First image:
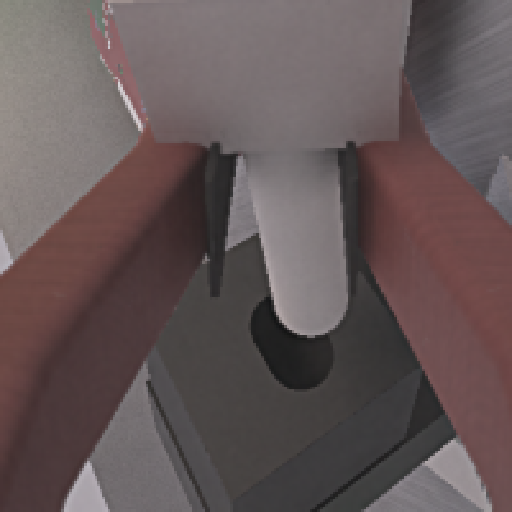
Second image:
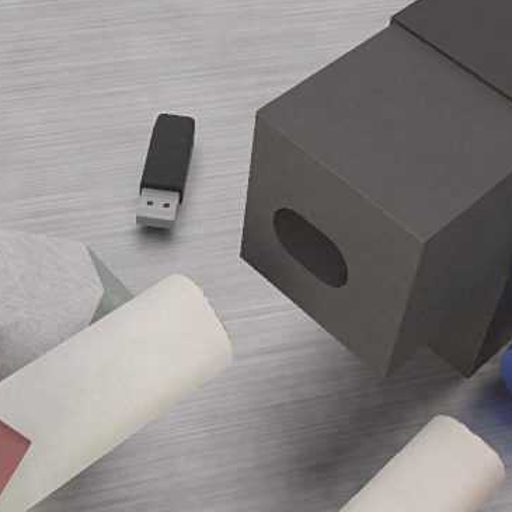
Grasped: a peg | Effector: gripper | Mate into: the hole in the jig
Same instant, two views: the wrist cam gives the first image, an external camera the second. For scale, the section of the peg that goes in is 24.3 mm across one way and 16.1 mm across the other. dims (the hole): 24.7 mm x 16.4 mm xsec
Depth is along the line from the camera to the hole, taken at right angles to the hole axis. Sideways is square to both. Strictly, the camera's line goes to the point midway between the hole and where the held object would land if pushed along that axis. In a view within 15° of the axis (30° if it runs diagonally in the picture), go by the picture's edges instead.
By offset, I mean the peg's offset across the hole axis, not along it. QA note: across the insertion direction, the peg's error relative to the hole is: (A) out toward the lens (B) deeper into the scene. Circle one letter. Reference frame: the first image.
A
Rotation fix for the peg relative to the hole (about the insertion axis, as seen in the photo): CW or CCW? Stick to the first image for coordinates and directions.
CCW
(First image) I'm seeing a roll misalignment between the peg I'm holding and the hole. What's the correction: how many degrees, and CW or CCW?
33° CCW
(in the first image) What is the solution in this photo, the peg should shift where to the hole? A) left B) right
A
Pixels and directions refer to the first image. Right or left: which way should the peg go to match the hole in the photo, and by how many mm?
Left, 4 mm
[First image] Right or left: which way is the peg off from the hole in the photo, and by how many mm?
Right, 4 mm
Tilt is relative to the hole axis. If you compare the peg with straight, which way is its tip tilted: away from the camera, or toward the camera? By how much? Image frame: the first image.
Away from the camera, 3 degrees
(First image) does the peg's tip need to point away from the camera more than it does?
no
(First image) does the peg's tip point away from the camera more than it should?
yes
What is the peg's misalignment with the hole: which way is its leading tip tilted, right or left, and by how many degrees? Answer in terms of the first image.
Right, 5 degrees
